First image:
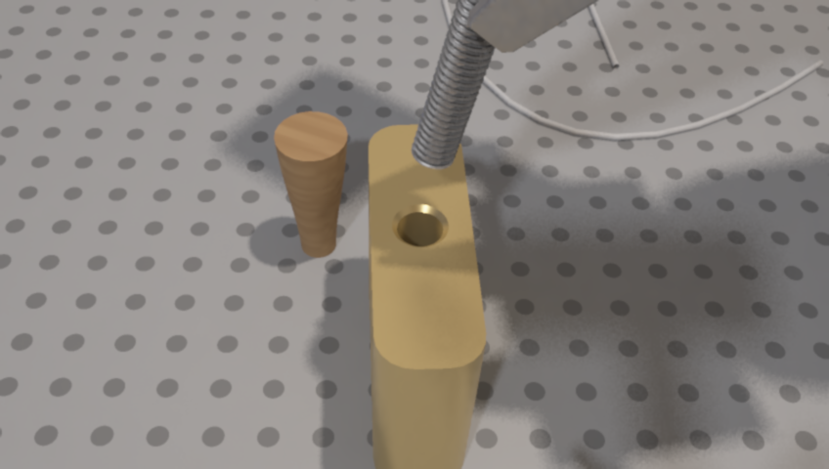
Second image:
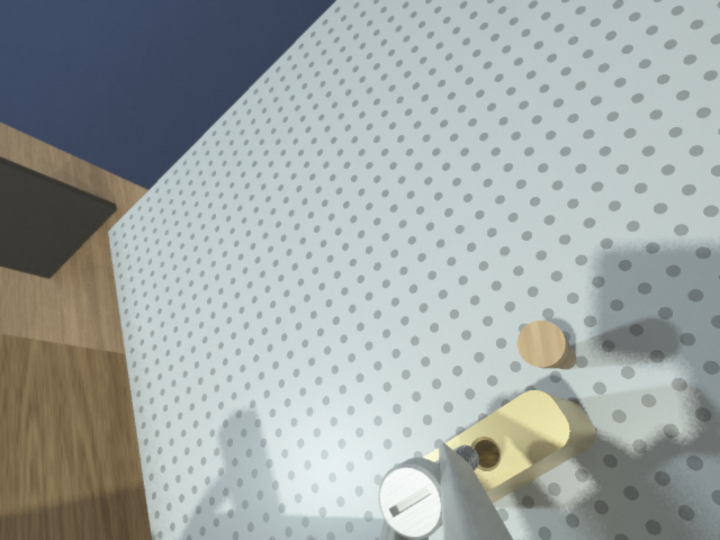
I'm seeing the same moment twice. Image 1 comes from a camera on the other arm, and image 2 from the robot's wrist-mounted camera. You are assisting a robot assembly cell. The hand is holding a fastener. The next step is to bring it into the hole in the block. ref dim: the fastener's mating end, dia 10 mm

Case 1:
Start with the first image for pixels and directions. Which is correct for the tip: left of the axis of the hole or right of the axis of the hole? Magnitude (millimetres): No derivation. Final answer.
right, 1.6 mm
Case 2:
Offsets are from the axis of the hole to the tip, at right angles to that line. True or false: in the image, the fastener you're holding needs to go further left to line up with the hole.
True
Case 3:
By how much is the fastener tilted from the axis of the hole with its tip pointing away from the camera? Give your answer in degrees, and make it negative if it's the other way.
-3
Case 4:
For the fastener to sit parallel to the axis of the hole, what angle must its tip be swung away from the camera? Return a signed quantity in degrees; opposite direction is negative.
3
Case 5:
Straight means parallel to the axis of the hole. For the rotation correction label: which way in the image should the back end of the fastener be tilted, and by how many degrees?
Left, 11°
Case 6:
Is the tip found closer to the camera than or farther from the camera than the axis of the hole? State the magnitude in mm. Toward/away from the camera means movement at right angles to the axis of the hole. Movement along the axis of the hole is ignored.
farther, 0.4 mm
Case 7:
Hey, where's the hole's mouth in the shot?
(420, 225)
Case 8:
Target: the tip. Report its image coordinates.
(432, 154)
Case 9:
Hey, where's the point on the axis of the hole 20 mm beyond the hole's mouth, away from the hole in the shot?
(424, 165)
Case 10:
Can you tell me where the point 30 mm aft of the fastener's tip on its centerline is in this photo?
(470, 41)
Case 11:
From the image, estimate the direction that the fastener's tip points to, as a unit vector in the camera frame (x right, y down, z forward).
[-0.23, 0.66, 0.71]
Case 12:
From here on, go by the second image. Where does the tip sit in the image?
(466, 458)
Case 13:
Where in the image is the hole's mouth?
(485, 453)
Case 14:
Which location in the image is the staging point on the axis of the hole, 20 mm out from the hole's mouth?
(466, 454)
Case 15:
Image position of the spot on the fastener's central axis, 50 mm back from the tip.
(422, 491)
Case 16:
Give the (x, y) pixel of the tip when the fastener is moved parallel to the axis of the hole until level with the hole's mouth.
(487, 457)
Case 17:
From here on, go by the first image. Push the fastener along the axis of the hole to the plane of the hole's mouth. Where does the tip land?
(427, 224)
